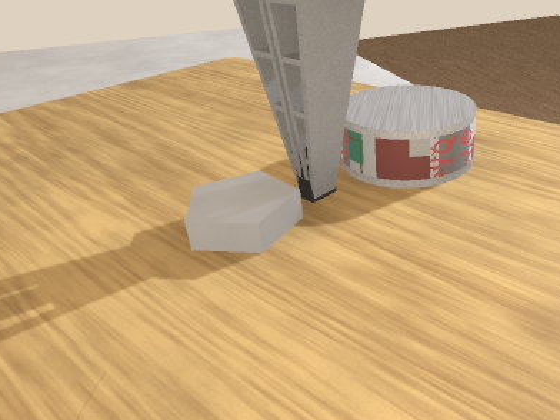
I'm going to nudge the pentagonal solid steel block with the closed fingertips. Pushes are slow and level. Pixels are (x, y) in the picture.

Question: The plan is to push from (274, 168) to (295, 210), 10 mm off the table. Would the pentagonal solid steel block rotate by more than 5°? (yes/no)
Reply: yes
